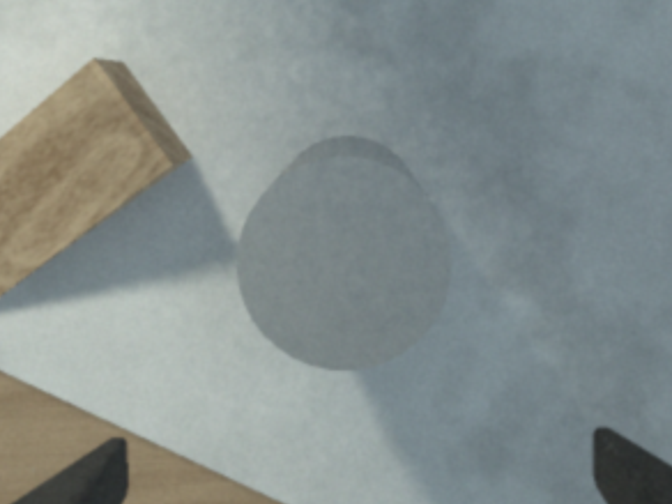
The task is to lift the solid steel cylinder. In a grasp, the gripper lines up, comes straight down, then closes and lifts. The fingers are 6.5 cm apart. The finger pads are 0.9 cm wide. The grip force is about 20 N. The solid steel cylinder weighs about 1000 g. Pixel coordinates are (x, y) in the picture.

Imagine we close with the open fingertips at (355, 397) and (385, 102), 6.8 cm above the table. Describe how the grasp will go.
It's held firmly, and lifts cleanly.
